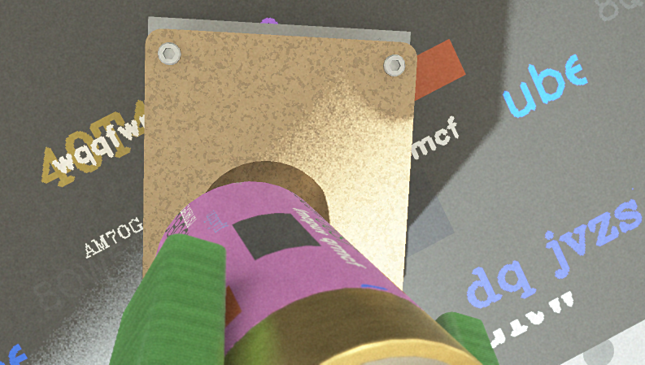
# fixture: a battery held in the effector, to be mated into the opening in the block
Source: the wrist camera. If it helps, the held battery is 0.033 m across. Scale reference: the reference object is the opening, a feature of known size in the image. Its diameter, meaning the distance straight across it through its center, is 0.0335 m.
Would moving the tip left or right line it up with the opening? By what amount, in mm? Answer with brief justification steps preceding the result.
Tip at (244, 266), opening at (265, 230)
Gap along the axis ≈ 34.1 mm
Pushed straight in, it lands at (249, 226)
Its miss has a component of 15.7 px left
Scale that way ≈ 4.24 px/mm
Offset = 15.7 / 4.24 = 3.7 mm
=> right, 3.7 mm

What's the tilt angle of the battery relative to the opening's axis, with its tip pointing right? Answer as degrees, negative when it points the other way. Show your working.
Tip at (244, 266)
30 mm back along its center line: (290, 344)
If it were straight, that would be at (237, 327)
The difference has a component of 52.6 px right
At about 7.08 px/mm, that's 52.6 / 7.08 = 7.4 mm
Its tail end leans asin(7.4 / 30) = 14° that way, so its tip points left
=> -14

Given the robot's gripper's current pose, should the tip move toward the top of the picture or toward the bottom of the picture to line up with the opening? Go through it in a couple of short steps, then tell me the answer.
Tip at (244, 266), opening at (265, 230)
Gap along the axis ≈ 34.1 mm
Pushed straight in, it lands at (249, 226)
Its miss has a component of 4.7 px toward the top of the picture
Scale that way ≈ 4.11 px/mm
Offset = 4.7 / 4.11 = 1.1 mm
=> down

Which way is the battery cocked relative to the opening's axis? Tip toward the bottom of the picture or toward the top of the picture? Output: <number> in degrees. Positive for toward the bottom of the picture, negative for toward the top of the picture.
-6
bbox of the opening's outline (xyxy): [194, 161, 334, 297]
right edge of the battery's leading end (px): (328, 256)
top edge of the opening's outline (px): (264, 160)
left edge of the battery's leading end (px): (153, 278)
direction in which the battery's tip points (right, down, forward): [-0.34, -0.24, 0.91]
